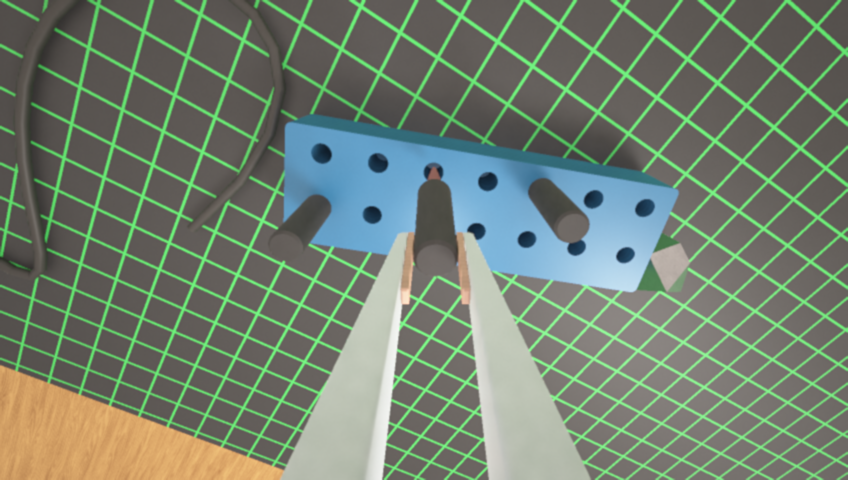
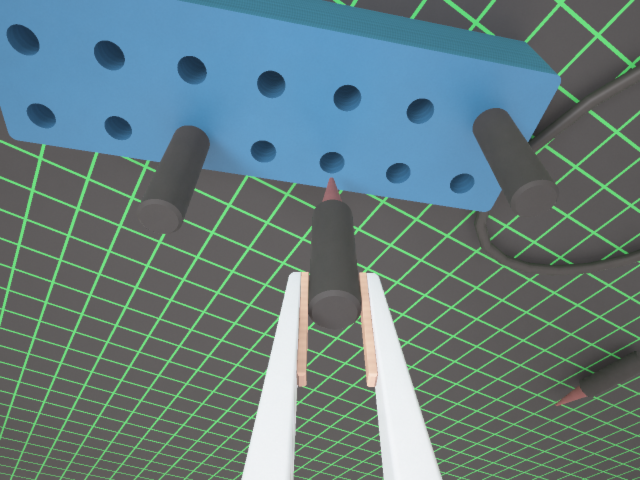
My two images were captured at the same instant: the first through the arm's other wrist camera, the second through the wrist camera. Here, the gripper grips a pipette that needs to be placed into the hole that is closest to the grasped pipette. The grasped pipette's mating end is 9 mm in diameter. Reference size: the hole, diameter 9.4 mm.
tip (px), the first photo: (433,168)
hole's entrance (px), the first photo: (433,172)
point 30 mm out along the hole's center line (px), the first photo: (433,192)
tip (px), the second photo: (331,179)
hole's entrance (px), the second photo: (332,162)
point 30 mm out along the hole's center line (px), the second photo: (333,212)
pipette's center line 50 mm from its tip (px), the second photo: (333,261)
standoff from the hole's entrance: 6.2 mm
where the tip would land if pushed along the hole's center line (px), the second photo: (331,170)
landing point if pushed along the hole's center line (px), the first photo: (434,165)
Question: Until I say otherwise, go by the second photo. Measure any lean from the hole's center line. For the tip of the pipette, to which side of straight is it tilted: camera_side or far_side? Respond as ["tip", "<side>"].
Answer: ["tip", "far_side"]
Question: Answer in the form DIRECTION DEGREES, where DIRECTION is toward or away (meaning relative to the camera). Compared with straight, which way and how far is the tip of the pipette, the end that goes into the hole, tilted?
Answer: away 7
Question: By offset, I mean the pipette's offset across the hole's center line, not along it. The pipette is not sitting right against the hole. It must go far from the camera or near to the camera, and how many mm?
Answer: Near to the camera, by 3.3 mm.
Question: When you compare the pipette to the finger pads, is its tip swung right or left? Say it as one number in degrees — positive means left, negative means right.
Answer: -1
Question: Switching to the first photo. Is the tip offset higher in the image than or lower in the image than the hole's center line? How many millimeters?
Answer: higher, 3.3 mm
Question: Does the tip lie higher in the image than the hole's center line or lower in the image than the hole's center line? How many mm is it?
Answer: higher, 3.3 mm
